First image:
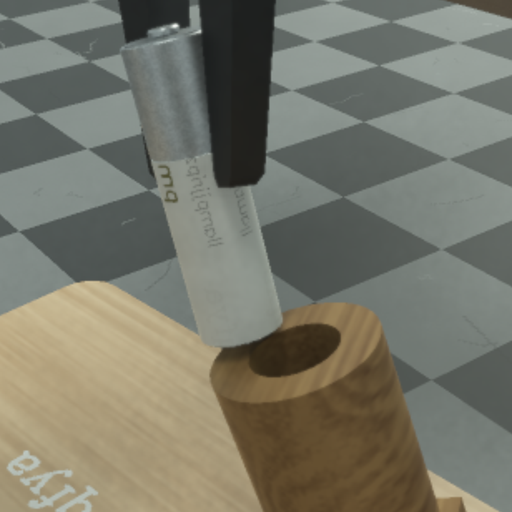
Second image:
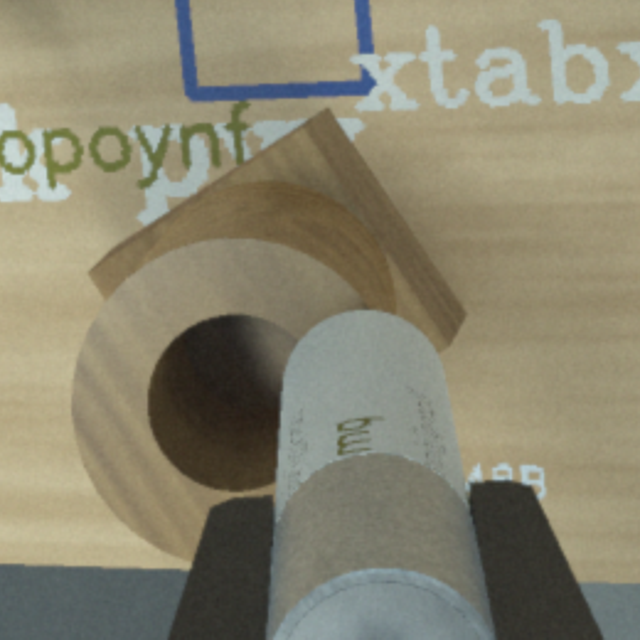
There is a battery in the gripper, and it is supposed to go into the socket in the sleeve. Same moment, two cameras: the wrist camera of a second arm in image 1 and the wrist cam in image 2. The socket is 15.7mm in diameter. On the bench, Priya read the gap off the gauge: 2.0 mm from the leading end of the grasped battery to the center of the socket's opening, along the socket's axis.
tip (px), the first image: (242, 330)
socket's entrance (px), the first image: (294, 349)
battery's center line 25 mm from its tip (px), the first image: (205, 190)
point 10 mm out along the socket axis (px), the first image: (275, 296)
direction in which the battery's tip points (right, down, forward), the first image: [0.22, 0.92, 0.33]
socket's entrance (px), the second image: (235, 402)
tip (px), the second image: (364, 387)
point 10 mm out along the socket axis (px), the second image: (225, 431)
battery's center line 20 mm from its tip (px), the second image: (370, 480)
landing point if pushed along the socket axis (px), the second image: (364, 382)
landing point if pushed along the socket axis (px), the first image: (246, 340)
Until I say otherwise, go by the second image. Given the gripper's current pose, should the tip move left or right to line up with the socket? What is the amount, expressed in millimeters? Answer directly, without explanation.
11 mm left
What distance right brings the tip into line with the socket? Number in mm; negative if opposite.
-11
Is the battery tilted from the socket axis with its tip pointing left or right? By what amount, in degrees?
2.0 degrees left
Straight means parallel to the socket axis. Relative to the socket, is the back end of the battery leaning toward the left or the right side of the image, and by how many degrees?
Toward the right side, 2.0 degrees
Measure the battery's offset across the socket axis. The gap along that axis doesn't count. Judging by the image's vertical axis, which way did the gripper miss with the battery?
Up
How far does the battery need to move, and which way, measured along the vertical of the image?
2 mm toward the bottom
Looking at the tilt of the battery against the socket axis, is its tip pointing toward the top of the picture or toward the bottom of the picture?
up
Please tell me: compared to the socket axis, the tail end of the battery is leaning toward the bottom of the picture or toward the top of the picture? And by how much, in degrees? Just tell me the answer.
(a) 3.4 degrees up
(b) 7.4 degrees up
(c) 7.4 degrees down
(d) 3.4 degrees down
c
